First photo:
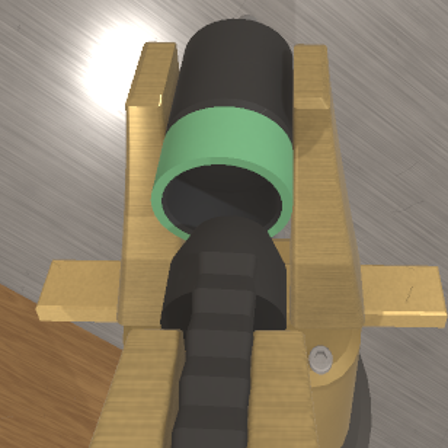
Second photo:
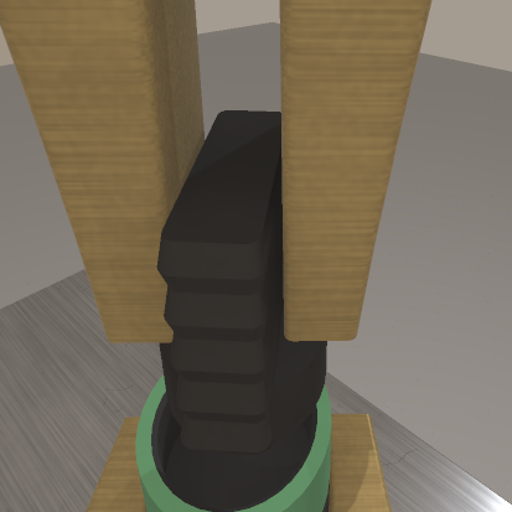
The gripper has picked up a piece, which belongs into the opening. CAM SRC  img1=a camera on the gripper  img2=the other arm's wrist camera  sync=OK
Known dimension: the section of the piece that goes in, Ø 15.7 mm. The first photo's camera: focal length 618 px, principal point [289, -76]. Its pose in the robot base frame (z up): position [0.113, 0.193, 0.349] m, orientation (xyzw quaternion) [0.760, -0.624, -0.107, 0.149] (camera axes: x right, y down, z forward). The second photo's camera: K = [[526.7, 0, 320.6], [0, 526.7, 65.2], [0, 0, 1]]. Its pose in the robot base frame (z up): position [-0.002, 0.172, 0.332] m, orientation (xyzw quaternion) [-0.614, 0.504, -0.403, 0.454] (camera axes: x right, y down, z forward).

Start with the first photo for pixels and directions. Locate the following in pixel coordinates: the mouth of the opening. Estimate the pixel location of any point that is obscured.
[222, 205]

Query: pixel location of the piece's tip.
[231, 241]

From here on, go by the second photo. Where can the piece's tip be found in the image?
[249, 397]

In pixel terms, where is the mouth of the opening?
[236, 416]

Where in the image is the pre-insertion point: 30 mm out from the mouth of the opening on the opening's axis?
[217, 190]

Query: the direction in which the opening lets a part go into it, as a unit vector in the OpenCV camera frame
[-0.01, 0.92, 0.40]

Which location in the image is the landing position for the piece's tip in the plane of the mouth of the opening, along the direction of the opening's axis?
[251, 427]

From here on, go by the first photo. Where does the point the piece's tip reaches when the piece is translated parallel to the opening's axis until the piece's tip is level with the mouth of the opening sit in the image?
[234, 210]

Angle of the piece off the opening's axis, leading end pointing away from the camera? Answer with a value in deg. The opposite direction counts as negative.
1

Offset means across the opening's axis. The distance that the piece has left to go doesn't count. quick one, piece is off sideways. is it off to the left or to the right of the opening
to the right

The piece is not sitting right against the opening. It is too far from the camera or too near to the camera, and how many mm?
Too far from the camera, by 1 mm.

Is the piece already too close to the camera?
No
